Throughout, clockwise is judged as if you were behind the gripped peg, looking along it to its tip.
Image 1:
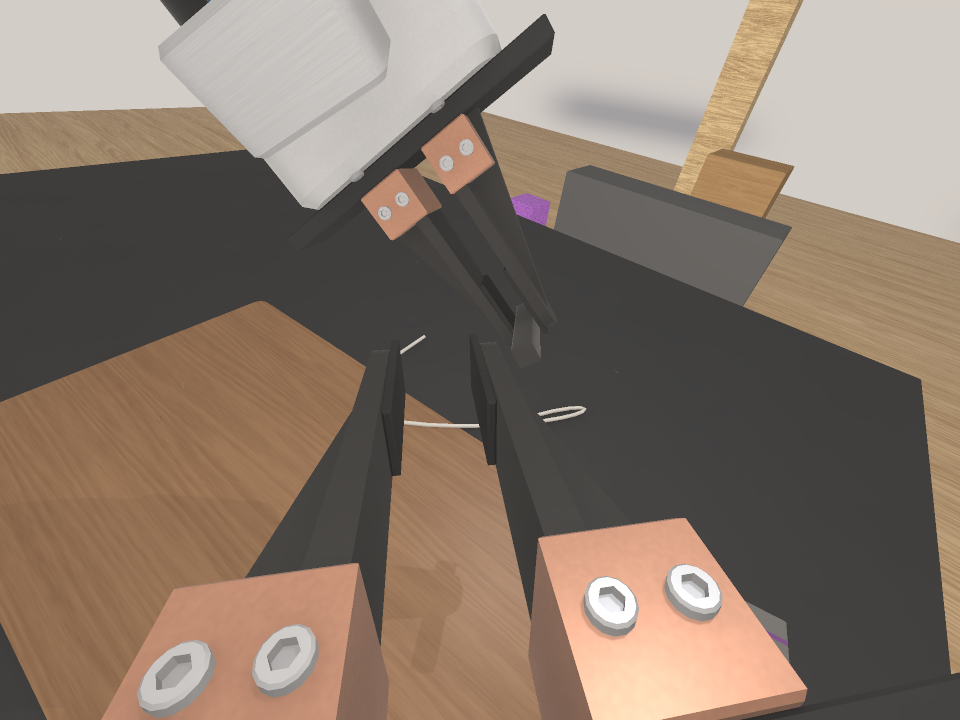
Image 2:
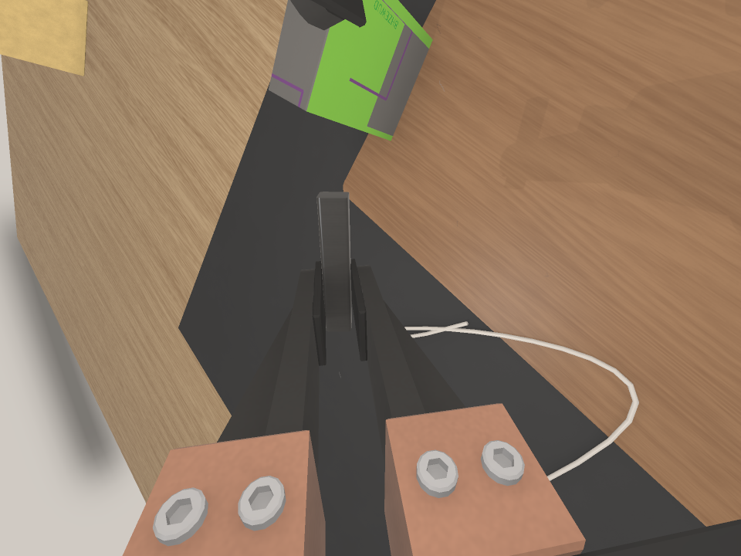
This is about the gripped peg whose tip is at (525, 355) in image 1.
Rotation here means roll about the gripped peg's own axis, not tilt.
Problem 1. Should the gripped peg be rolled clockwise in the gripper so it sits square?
Yes
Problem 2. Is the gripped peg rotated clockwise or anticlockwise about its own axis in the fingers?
Anticlockwise
